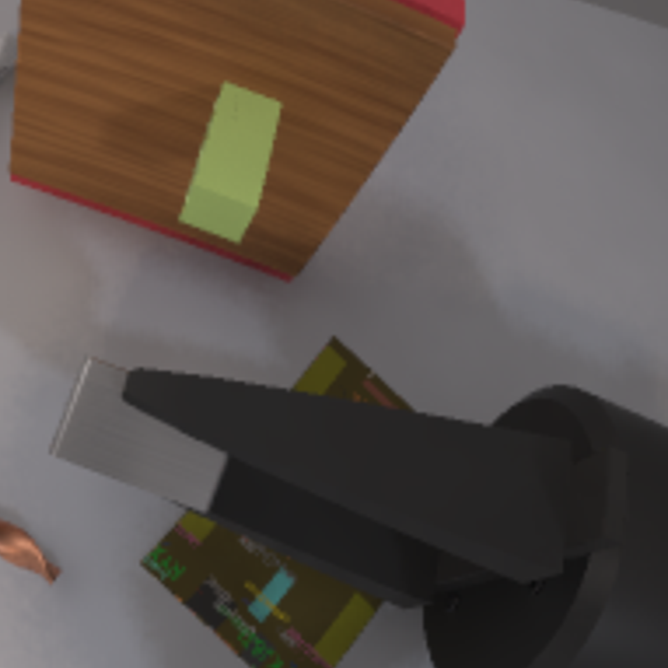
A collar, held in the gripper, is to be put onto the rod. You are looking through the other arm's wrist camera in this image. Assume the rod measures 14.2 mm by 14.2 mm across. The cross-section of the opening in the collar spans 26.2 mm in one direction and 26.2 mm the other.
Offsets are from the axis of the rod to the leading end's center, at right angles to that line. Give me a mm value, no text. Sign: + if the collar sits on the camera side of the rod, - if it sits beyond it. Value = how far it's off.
-14.8

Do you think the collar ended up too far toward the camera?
No

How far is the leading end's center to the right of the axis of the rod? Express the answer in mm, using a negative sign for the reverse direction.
-1.5

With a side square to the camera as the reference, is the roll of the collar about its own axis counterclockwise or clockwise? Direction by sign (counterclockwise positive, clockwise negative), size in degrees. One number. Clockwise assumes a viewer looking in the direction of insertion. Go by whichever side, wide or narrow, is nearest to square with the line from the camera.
-6

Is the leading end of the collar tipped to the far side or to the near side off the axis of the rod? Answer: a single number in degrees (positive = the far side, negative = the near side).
-21

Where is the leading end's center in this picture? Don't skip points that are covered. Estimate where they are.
[157, 385]

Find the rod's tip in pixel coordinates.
[217, 214]

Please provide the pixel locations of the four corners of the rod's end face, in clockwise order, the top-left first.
[193, 184], [257, 208], [238, 242], [178, 220]

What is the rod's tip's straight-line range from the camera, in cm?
17.6 cm

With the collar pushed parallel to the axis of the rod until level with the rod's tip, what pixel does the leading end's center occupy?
[199, 249]
